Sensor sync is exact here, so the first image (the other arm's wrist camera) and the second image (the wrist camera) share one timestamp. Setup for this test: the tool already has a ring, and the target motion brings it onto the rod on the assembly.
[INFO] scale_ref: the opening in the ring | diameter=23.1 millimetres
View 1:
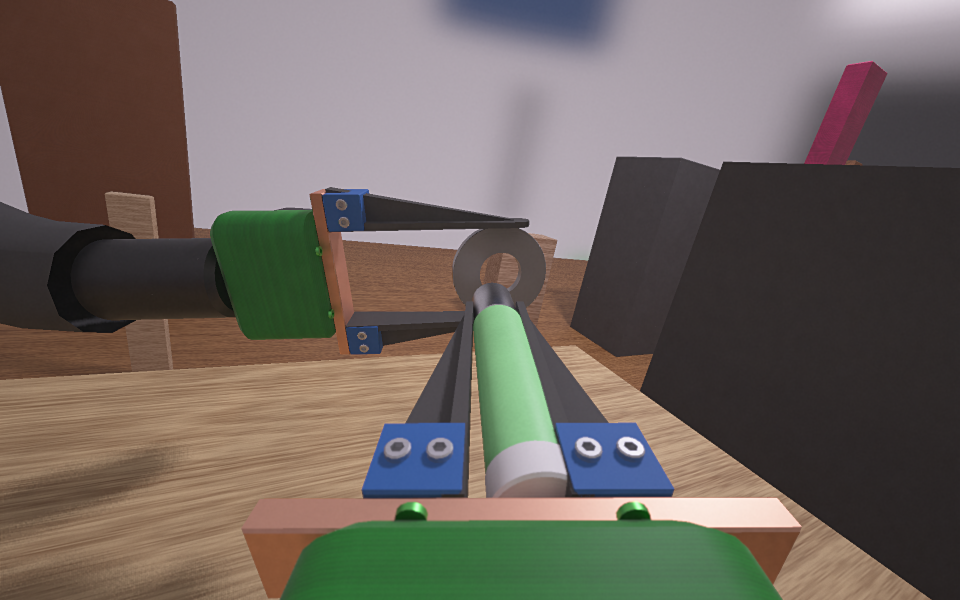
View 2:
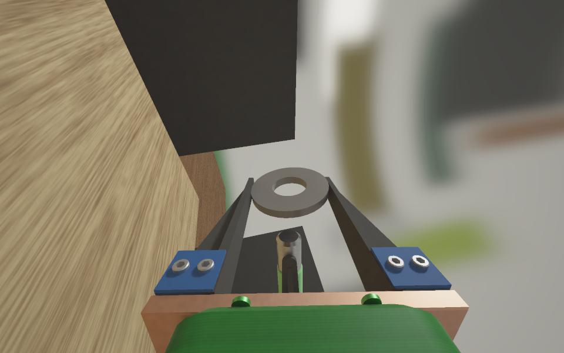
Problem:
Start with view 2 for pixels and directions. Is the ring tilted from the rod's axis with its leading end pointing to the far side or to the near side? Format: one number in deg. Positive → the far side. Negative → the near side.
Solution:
8
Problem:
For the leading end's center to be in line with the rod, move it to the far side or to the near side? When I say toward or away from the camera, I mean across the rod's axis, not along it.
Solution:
near side
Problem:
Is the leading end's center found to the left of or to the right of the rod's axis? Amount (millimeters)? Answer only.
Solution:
right, 2.0 mm
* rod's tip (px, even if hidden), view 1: (491, 299)
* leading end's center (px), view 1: (500, 273)
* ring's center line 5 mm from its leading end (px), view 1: (498, 271)
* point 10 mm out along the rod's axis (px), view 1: (489, 291)
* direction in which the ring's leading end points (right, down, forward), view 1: [0.19, 0.32, -0.93]
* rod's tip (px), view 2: (288, 235)
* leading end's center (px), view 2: (290, 192)
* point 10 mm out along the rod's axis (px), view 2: (288, 224)
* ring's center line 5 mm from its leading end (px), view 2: (289, 186)
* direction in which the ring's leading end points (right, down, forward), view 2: [0.10, 0.86, 0.51]
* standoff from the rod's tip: 30.3 mm
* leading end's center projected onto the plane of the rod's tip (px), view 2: (291, 229)
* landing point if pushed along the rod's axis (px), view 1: (508, 294)
